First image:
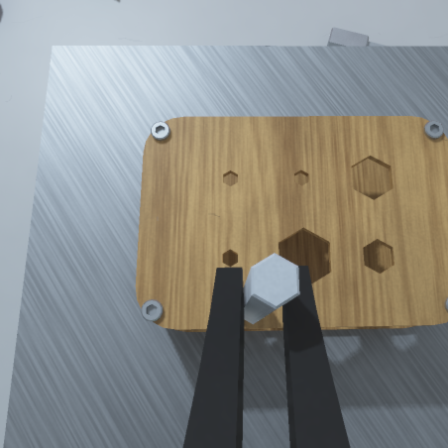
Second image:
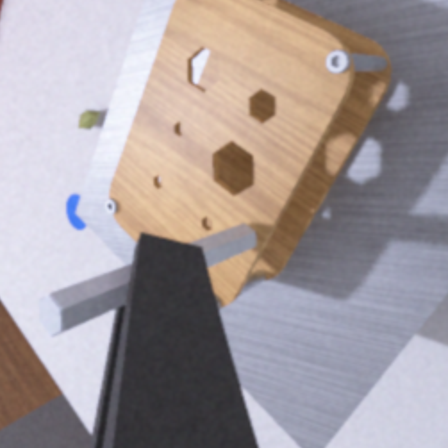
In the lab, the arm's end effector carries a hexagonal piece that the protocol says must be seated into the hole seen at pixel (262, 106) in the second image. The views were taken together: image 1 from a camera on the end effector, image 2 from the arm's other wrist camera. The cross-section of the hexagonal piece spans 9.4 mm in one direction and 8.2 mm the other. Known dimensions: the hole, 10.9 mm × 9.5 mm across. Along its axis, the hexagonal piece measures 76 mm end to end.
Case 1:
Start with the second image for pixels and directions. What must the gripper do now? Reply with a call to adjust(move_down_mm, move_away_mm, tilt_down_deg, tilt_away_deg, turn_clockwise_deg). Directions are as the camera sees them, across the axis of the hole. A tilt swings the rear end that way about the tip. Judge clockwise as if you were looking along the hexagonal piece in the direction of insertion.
adjust(-38.1, -18.6, 1, 2, 0)
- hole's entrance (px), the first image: (378, 256)
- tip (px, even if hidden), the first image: (252, 307)
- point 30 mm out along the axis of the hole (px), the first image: (404, 238)
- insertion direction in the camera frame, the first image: [-0.03, 0.33, 0.94]
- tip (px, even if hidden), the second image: (245, 236)
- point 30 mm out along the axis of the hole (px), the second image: (202, 111)
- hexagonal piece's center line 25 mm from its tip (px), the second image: (198, 255)
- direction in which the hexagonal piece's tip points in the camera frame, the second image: [0.66, -0.07, 0.75]
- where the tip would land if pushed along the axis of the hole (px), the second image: (247, 235)
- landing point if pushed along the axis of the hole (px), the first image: (252, 308)
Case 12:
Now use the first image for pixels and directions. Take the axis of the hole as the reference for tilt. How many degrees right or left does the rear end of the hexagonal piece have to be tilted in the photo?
2.2° left.
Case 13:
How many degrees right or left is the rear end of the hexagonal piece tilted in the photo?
2.2° right.
